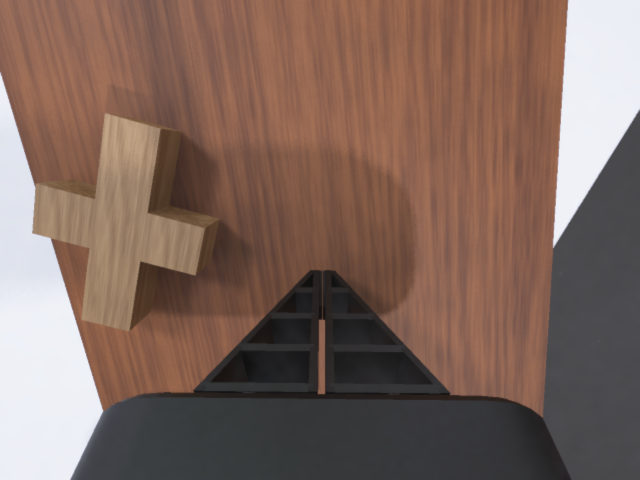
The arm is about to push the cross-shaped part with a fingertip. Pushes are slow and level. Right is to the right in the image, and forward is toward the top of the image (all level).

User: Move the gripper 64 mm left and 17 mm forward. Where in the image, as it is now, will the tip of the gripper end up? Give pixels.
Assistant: (160, 237)

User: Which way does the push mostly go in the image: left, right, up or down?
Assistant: left

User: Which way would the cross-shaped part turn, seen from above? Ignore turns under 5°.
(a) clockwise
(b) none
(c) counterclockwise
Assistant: b
